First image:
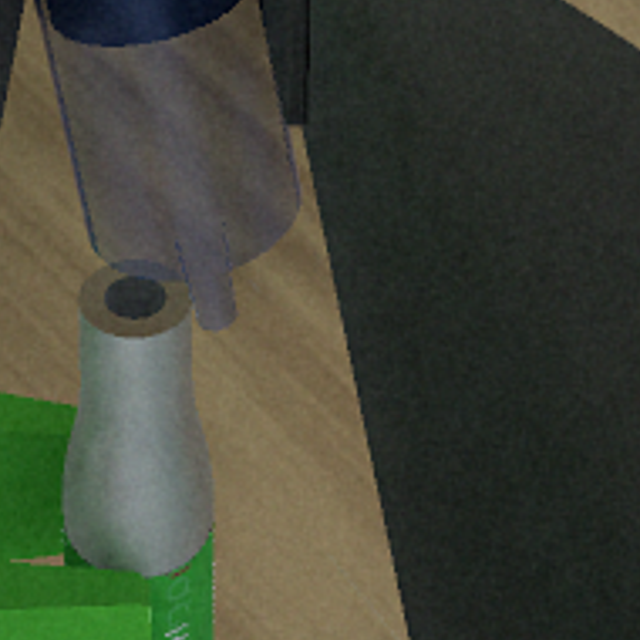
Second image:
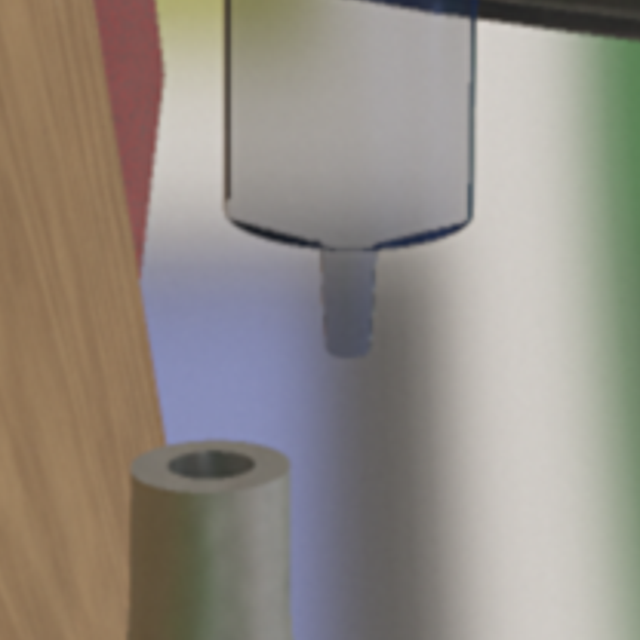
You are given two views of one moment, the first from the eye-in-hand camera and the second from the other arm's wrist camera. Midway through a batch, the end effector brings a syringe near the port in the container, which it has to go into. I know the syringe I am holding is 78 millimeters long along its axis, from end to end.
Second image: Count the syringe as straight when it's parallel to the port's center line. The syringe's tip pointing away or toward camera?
away
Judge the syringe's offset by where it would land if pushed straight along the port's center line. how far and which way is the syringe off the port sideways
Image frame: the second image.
11.9 mm right
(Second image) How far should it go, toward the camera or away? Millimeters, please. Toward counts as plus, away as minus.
+9.4 mm
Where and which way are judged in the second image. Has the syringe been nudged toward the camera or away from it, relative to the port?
Away from it
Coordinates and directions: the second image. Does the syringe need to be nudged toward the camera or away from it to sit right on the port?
Toward it
